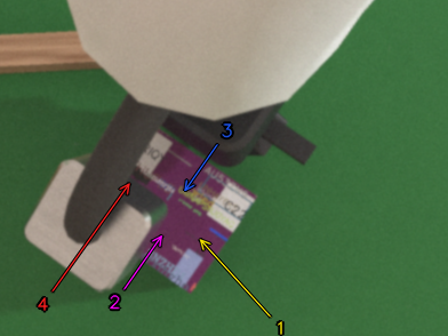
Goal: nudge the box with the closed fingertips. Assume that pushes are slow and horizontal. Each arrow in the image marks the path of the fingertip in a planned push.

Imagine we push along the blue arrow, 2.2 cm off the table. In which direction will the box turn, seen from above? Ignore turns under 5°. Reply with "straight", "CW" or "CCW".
straight
